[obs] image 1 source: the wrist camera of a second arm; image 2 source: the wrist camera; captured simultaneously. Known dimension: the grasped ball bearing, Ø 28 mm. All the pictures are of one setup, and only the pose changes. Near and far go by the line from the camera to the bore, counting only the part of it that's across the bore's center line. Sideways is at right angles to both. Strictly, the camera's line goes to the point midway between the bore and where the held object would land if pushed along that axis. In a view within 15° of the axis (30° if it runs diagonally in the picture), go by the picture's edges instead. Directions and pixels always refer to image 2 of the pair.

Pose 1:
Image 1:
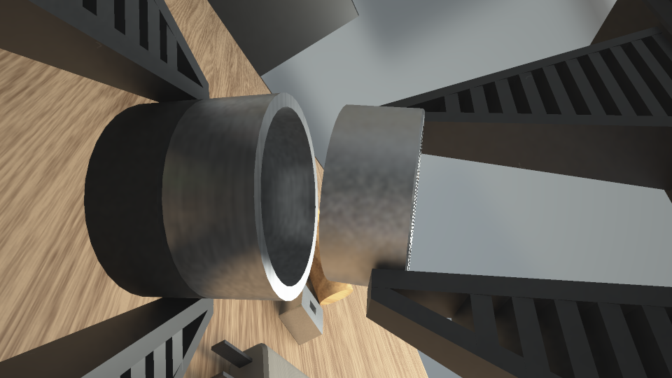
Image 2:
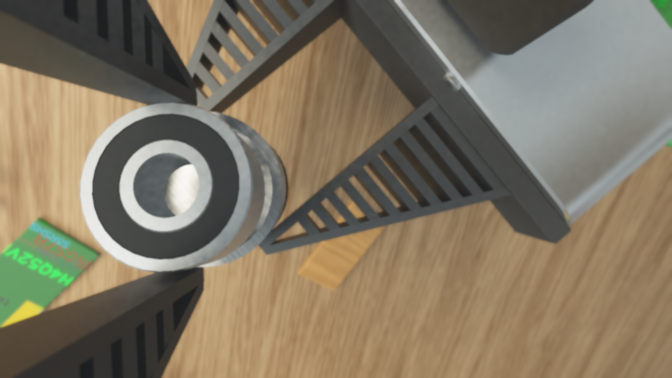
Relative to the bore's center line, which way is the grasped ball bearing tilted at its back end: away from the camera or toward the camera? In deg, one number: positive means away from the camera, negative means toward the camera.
+3.0

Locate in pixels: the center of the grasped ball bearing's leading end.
[192, 192]

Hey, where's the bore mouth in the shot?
[203, 189]

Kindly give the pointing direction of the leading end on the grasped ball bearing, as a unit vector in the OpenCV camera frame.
[-0.01, 0.11, 0.99]

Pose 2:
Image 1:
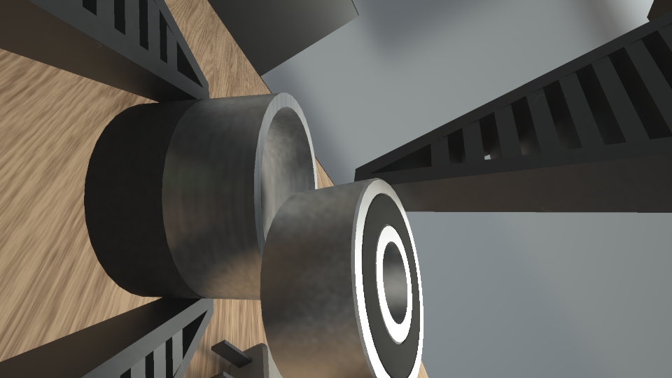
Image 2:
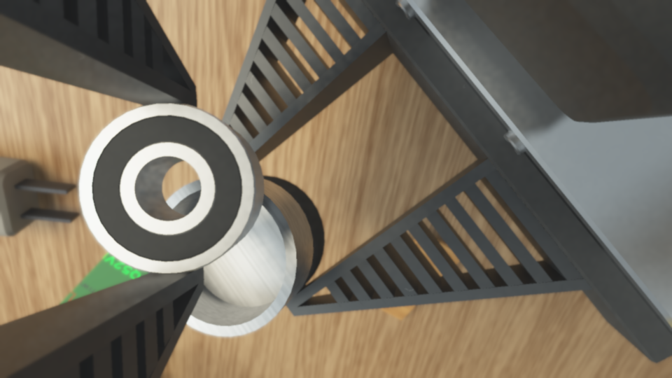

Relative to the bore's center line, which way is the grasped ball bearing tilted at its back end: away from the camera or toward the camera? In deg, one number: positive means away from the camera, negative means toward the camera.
-15.5

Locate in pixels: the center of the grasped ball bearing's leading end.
[190, 187]

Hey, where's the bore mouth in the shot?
[219, 257]

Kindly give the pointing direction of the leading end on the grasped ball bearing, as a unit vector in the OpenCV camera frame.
[-0.06, -0.01, 1.00]

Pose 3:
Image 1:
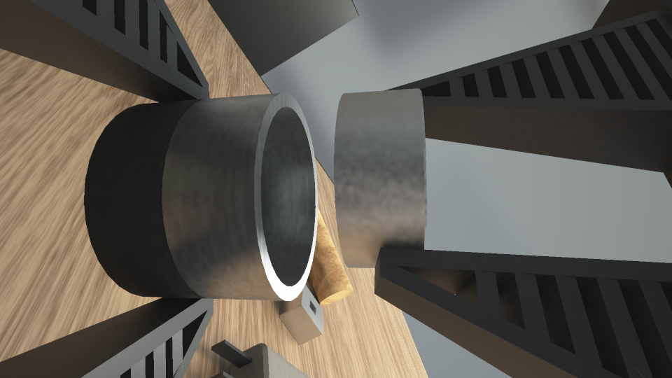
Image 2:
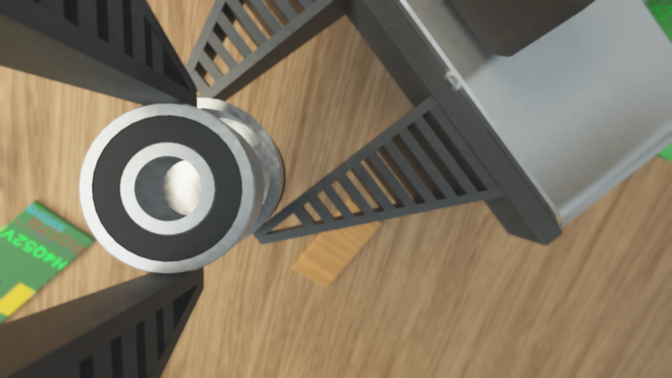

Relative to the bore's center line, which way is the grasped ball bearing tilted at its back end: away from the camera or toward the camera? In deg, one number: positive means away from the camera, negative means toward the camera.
+0.7

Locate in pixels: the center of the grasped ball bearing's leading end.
[190, 187]

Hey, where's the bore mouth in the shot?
[202, 175]

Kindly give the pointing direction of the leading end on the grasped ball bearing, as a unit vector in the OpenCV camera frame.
[-0.06, -0.01, 1.00]

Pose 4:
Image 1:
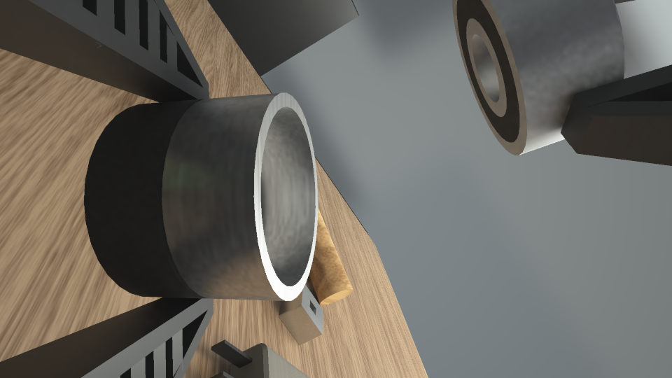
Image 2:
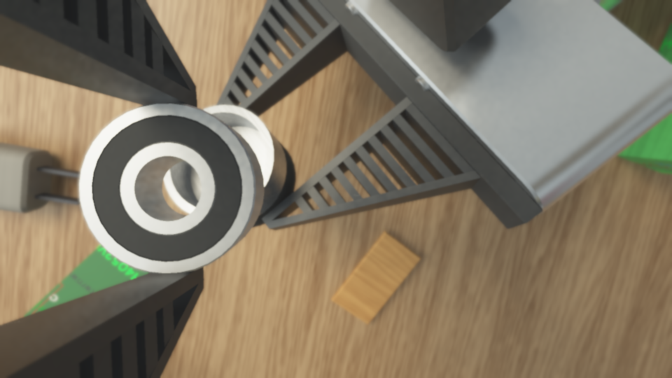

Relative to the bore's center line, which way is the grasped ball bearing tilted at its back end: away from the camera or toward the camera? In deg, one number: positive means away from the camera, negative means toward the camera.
-17.4

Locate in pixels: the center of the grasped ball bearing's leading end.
[190, 187]

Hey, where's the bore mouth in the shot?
[216, 159]

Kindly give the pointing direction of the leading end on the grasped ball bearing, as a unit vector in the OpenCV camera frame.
[-0.06, -0.01, 1.00]

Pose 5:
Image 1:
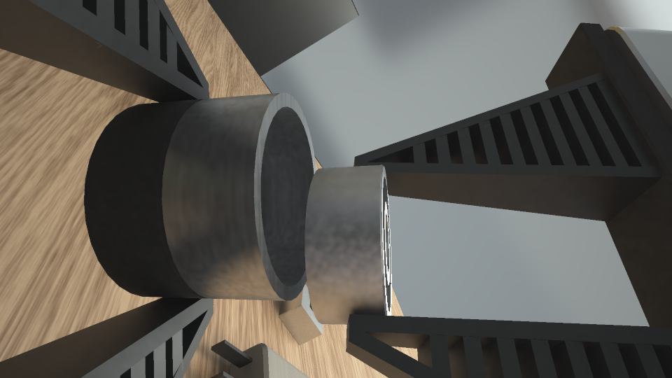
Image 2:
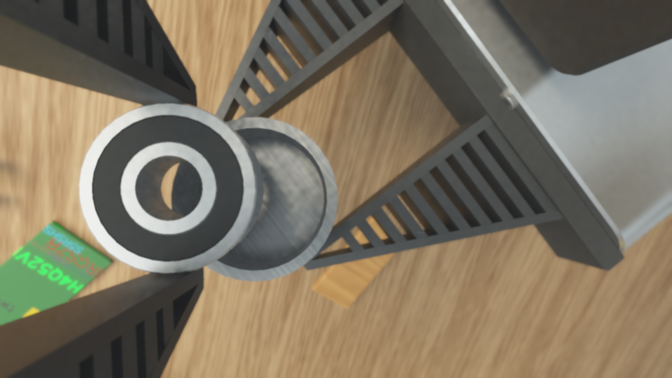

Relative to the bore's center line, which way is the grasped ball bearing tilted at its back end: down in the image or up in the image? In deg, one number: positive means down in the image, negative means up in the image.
+1.0

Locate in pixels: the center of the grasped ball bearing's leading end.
[190, 188]

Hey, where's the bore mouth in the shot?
[255, 198]

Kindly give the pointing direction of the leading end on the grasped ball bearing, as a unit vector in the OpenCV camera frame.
[-0.09, 0.01, 1.00]

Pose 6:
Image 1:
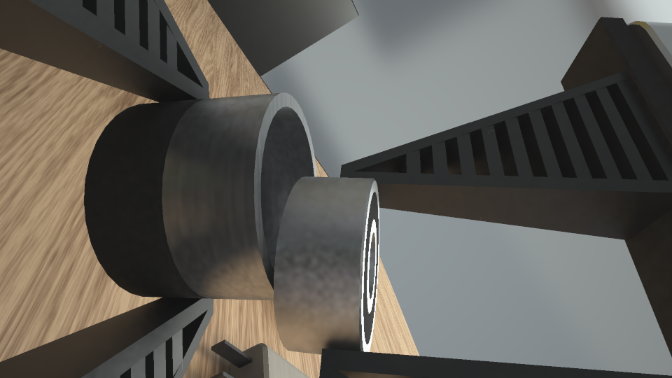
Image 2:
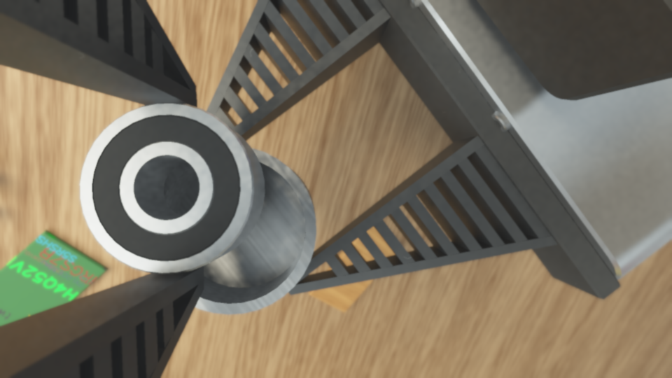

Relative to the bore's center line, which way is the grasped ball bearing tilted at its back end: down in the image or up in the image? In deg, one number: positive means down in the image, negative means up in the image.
-2.7

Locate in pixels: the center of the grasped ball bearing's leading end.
[191, 189]

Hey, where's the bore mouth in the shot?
[231, 230]

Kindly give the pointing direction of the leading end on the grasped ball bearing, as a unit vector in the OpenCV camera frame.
[-0.03, 0.03, 1.00]
